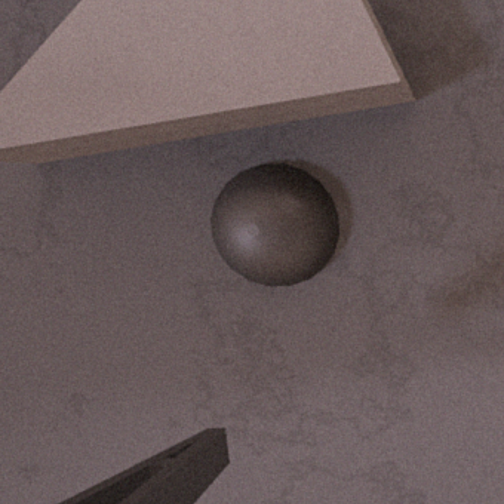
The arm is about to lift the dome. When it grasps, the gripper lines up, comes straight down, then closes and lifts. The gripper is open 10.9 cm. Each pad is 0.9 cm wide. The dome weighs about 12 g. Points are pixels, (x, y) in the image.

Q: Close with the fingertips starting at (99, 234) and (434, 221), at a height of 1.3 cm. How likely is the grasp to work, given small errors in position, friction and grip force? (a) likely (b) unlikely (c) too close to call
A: c
